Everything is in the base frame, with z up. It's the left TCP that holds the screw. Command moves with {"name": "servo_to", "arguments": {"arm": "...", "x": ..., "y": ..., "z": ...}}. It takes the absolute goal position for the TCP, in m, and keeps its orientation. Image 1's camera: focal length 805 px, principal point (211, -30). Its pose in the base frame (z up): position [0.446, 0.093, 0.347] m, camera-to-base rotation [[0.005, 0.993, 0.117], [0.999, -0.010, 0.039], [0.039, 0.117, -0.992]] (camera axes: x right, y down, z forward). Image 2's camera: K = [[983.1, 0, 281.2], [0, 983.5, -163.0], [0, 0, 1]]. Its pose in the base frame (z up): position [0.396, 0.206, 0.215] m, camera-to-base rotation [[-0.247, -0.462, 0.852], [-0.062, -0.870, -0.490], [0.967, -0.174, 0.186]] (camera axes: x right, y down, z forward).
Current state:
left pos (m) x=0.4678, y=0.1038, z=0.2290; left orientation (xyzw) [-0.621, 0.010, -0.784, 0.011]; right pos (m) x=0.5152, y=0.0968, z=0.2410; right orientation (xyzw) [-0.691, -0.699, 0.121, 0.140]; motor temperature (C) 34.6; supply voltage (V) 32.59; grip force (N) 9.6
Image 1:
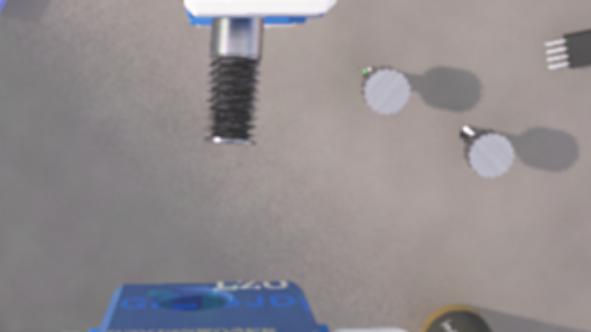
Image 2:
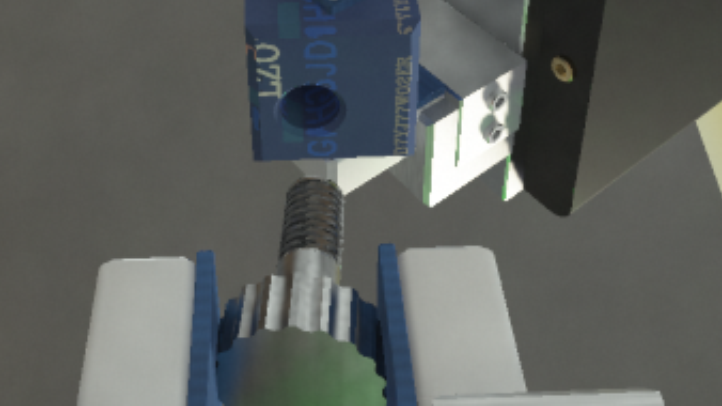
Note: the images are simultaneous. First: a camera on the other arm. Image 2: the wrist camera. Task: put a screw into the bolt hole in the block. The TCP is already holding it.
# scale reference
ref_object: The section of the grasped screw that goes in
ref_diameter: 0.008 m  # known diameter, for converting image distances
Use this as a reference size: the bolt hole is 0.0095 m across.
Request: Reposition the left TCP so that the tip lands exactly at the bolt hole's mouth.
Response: {"name": "servo_to", "arguments": {"arm": "left", "x": 0.4883, "y": 0.0982, "z": 0.2338}}
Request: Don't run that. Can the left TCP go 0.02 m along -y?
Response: {"name": "servo_to", "arguments": {"arm": "left", "x": 0.4678, "y": 0.0838, "z": 0.2290}}
